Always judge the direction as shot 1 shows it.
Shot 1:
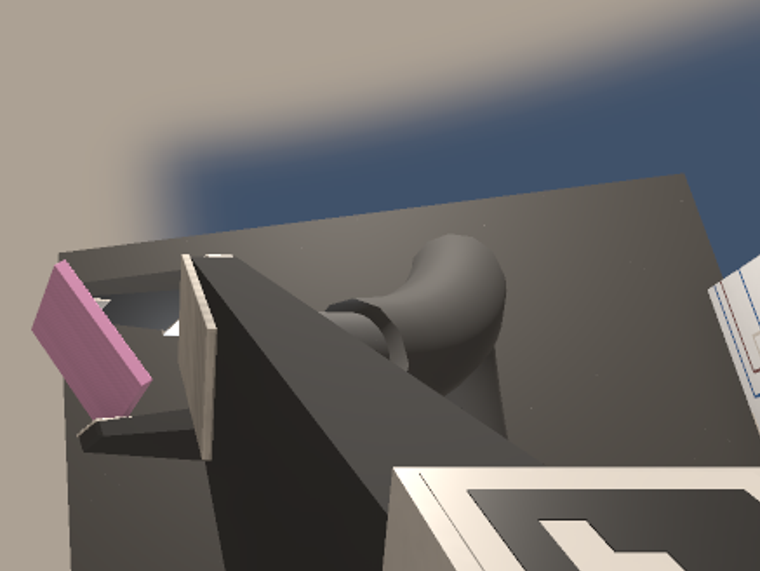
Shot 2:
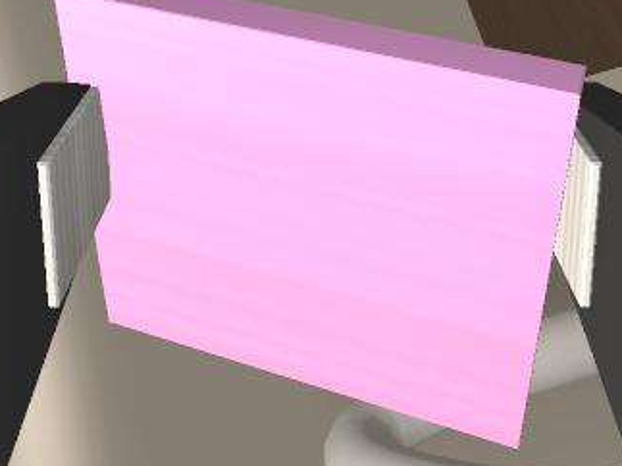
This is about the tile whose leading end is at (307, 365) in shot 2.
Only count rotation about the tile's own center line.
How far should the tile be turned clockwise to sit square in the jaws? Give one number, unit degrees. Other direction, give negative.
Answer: 20
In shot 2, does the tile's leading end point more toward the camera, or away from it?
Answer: away
